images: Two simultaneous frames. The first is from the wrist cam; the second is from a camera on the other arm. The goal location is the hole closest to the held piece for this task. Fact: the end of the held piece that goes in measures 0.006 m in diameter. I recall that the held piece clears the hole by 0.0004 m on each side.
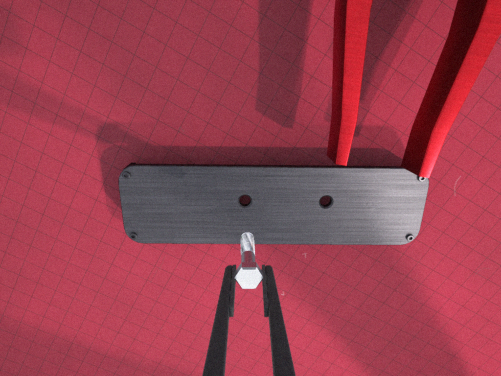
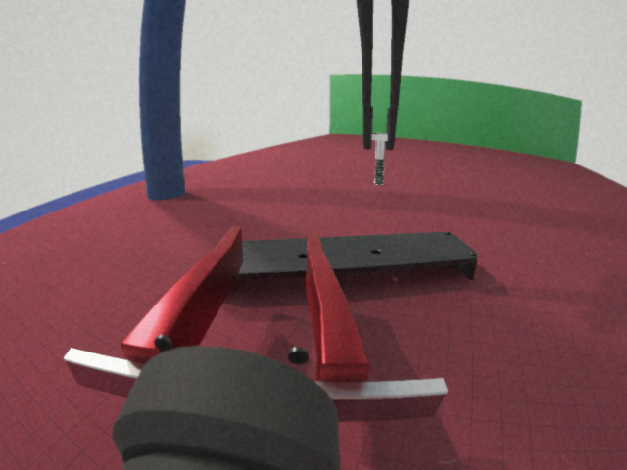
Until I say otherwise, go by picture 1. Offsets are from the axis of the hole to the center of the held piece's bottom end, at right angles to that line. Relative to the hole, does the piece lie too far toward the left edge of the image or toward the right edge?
It lies too far toward the right edge.
